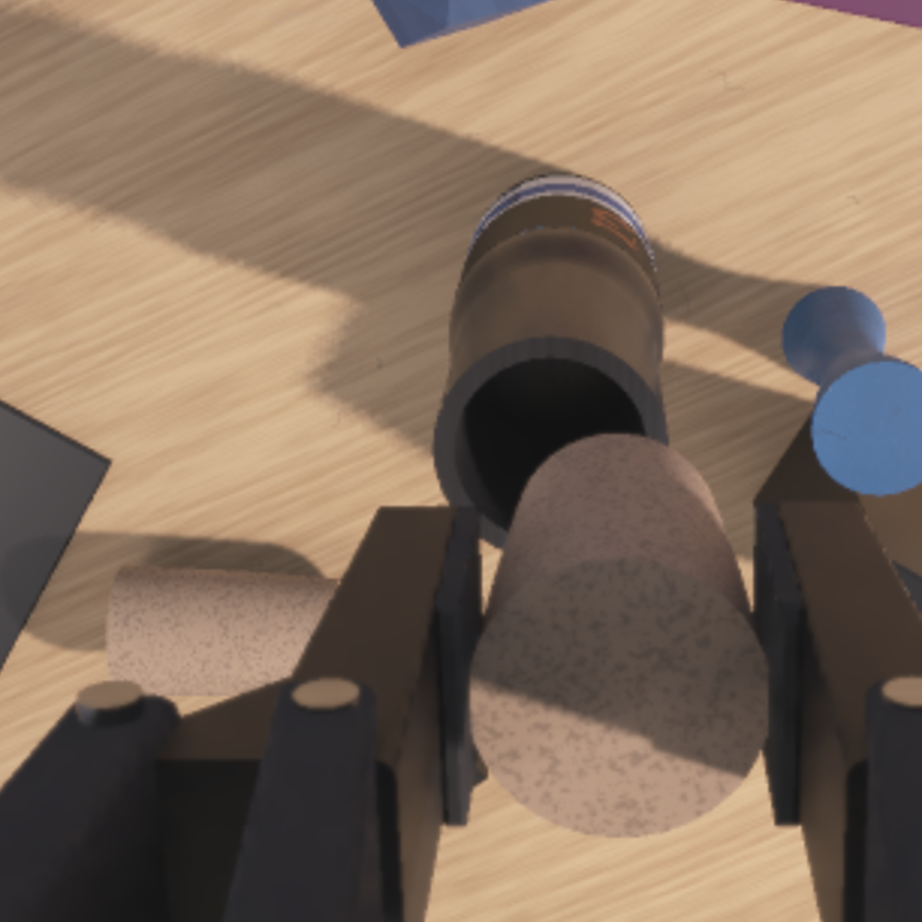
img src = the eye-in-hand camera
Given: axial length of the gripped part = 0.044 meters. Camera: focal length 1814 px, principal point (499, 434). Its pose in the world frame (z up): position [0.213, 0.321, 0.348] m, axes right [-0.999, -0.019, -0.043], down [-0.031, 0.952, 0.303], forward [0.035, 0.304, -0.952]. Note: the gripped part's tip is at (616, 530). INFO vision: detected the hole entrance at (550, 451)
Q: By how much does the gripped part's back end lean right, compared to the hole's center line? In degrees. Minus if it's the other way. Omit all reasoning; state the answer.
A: -0.8
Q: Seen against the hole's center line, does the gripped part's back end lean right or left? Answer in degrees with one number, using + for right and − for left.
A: -0.8
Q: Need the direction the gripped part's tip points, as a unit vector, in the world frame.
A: [-0.02, 0.02, -1.00]
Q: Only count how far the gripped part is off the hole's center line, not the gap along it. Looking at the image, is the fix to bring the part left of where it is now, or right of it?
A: The fix is to bring it left.
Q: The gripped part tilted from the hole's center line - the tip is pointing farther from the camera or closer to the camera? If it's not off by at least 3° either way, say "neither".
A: neither
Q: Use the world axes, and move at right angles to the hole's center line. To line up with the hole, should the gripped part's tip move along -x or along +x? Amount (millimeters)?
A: +x, 7.8 mm
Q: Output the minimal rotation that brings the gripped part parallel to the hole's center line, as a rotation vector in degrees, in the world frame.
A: [-1, -1, 0]
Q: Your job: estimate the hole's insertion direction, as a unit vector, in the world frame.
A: [0.00, 0.00, -1.00]
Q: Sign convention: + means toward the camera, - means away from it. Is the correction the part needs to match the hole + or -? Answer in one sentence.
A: The correction is -.
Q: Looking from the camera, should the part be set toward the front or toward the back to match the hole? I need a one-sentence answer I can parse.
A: It should be set toward the back.
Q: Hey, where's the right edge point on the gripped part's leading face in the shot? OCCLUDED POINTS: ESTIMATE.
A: (718, 531)
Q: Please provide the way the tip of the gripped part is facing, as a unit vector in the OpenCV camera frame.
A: [0.06, -0.29, 0.96]
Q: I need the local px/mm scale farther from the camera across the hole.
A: 7.1
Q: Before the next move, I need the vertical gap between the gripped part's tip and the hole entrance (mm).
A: 43.0 mm
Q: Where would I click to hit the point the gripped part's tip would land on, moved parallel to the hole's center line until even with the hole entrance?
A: (610, 415)
